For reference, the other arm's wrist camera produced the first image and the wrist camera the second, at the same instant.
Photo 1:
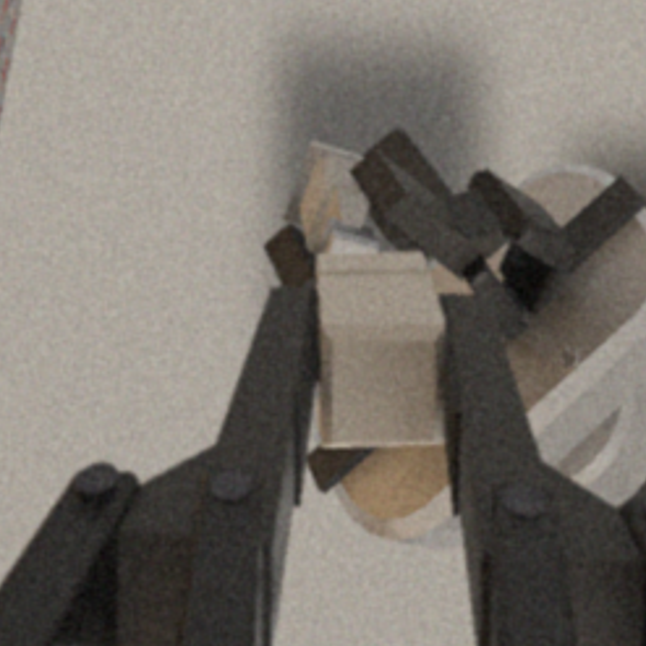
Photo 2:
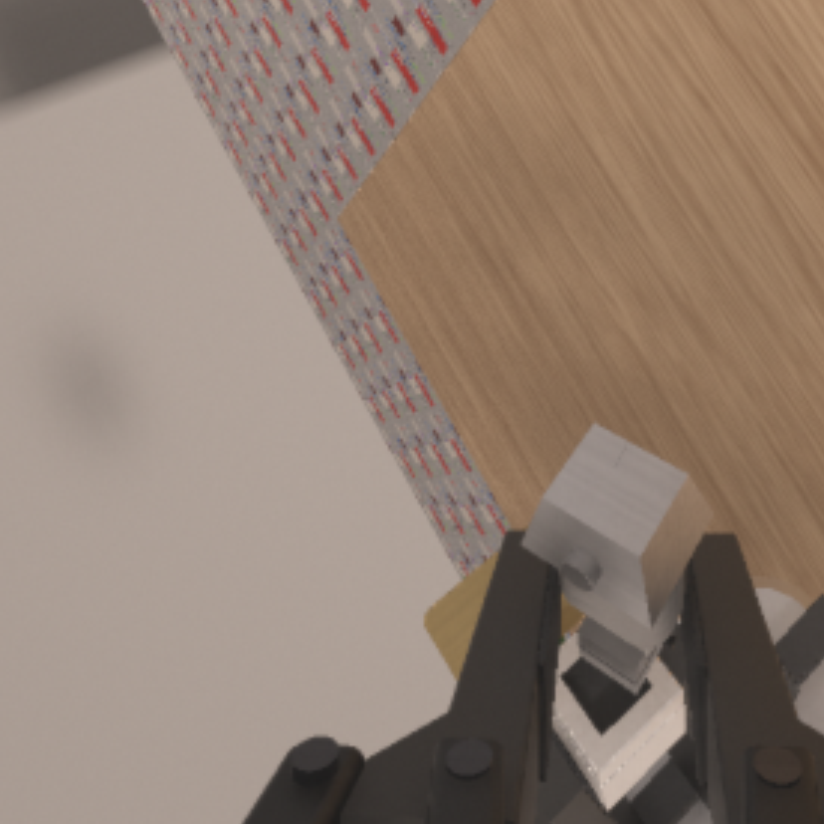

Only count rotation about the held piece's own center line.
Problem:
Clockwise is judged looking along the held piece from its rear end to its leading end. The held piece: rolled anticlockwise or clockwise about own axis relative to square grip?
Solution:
Clockwise
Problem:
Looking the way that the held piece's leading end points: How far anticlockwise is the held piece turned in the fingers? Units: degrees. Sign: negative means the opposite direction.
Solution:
-32
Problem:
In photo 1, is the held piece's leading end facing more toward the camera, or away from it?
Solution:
Toward
